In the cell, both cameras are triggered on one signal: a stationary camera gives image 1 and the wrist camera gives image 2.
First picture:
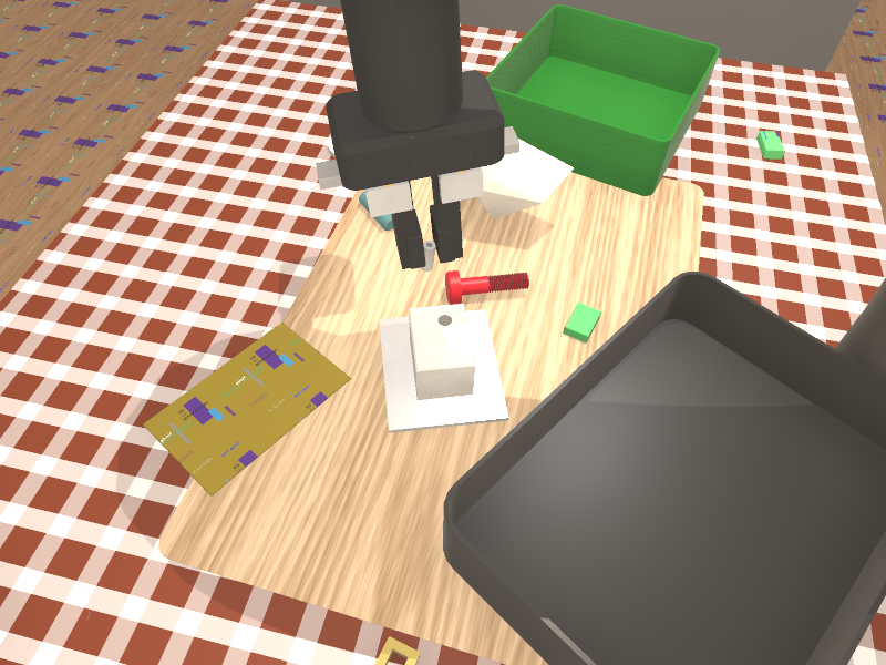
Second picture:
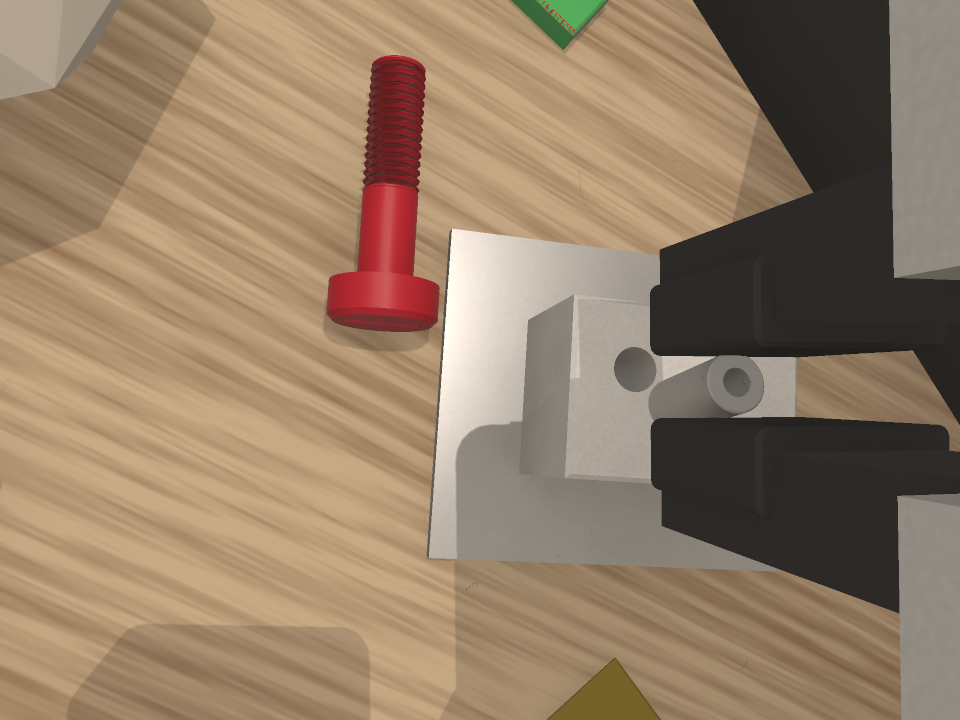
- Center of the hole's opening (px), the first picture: [445, 320]
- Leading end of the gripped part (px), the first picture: [426, 266]
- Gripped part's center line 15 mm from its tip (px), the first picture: [429, 247]
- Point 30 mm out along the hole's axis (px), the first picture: [445, 287]
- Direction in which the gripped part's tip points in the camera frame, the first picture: [-0.12, 0.63, 0.76]
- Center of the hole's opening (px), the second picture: [635, 369]
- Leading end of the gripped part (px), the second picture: [673, 405]
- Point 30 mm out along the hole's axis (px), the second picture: [715, 350]
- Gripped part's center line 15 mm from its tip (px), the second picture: [727, 385]
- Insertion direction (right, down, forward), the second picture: [-0.23, 0.11, 0.97]
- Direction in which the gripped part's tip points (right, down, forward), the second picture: [-0.22, 0.22, 0.95]
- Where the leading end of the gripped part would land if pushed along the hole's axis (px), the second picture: [581, 417]
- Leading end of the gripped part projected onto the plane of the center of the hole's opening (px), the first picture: [427, 308]
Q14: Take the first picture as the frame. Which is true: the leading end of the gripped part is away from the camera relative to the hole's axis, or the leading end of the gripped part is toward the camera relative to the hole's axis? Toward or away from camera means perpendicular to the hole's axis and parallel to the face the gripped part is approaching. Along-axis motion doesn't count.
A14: Away
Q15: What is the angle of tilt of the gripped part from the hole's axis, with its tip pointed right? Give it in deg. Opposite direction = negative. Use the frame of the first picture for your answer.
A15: -6
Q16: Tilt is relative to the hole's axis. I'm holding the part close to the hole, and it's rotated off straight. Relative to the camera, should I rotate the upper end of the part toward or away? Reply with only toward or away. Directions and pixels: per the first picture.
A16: toward
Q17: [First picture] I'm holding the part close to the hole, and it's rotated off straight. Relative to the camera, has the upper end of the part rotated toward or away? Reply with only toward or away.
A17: away
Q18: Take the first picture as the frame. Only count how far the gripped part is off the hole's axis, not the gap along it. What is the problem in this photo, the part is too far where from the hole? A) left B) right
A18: A
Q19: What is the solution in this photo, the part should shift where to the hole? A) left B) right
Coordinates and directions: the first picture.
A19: B
